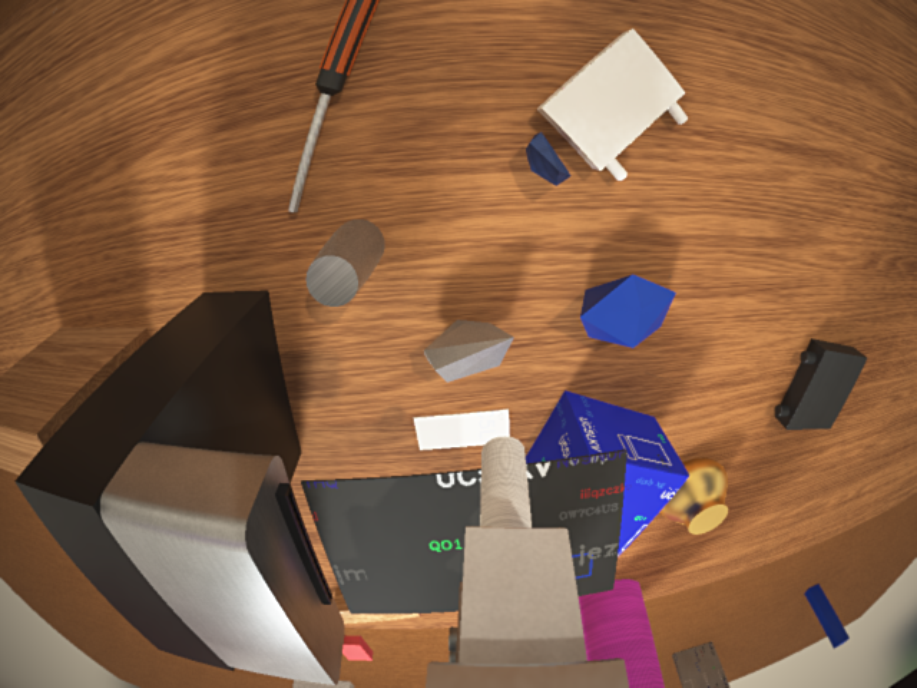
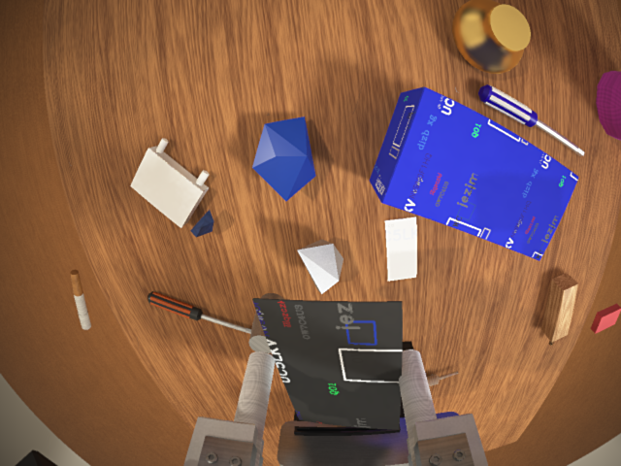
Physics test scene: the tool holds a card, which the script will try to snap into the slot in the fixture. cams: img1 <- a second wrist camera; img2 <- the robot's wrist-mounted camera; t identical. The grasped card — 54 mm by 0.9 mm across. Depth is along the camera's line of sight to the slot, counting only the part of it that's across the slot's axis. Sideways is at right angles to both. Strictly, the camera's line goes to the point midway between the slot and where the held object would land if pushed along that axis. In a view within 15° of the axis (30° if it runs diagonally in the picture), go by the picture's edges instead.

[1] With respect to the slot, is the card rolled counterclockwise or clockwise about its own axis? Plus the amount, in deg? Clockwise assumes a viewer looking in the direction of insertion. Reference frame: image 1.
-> 13 degrees clockwise

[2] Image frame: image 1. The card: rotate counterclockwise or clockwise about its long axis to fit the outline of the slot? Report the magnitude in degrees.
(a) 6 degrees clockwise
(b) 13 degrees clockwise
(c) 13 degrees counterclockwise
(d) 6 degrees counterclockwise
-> c

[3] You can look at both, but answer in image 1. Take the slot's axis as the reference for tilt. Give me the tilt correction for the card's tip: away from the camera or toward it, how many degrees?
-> Toward the camera, 6°

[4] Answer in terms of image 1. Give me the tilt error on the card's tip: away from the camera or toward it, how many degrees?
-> Away from the camera, 6°

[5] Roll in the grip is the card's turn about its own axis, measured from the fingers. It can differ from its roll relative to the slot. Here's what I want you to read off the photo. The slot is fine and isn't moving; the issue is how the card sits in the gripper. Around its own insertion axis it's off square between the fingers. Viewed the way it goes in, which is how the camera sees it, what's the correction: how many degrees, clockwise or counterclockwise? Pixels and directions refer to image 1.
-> 13 degrees counterclockwise

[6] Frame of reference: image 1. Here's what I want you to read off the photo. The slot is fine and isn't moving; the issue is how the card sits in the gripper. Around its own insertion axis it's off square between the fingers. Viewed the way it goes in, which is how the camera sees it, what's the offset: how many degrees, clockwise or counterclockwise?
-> 13 degrees clockwise
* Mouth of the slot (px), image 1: [312, 554]
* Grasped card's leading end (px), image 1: [327, 555]
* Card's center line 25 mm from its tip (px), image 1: [409, 554]
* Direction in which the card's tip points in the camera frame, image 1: [-0.99, 0.10, -0.03]
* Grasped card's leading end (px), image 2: [347, 426]
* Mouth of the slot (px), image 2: [347, 429]
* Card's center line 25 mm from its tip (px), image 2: [342, 401]
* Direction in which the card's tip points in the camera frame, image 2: [0.15, 0.91, 0.39]
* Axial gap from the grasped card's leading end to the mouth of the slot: 4.4 mm
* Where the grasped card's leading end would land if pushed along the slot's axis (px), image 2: [347, 429]
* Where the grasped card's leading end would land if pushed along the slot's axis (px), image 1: [312, 554]
